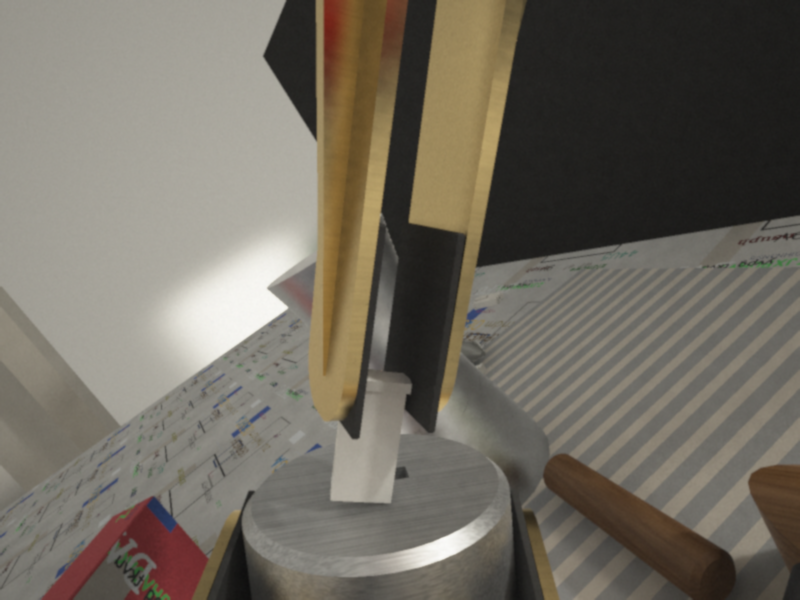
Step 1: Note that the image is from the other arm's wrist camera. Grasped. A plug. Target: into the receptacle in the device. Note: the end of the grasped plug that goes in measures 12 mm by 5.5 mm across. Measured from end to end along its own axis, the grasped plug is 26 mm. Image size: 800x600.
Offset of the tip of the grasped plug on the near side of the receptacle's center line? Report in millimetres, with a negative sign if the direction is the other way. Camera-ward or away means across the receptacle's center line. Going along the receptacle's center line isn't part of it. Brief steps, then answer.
Leading end at [360, 494], receptacle at [380, 475]
Gap along the axis ≈ 1.6 mm
Pushed straight in, it lands at [360, 502]
Its miss has a component of 23.4 px to the near side
Scale that way ≈ 2.23 px/mm
Offset = 23.4 / 2.23 = 10.5 mm
Answer: 10.5
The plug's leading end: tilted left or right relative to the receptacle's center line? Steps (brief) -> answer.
Leading end at [360, 494]
20 mm back along its center line: [372, 402]
If it were straight, that would be at [350, 399]
The difference has a component of 21.6 px right
At about 5.09 px/mm, that's 21.6 / 5.09 = 4.2 mm
Its rear end leans asin(4.2 / 20) = 12° that way, so its leading end points left
Answer: Left
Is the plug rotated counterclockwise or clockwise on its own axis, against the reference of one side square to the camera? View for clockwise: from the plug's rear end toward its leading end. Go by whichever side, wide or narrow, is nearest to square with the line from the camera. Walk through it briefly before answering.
Across its leading end, its midline runs from [330, 493] to [389, 496]
Square to the camera, that would run from [330, 491] to [389, 498]
So it's rolled about 7° counterclockwise
Answer: Counterclockwise
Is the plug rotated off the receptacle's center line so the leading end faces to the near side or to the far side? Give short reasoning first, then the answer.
If it were straight, the plug would be seen about 63° from end-on
It's seen about 58° from end-on
Its rear end leans 63 - 58 = 5° to the near side, so its leading end points to the far side
Answer: Far side
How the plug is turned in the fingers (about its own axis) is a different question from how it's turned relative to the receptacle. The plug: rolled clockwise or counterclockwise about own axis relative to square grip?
Clockwise
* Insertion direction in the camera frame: [0.09, 0.99, 0.11]
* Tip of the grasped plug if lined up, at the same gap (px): [379, 469]
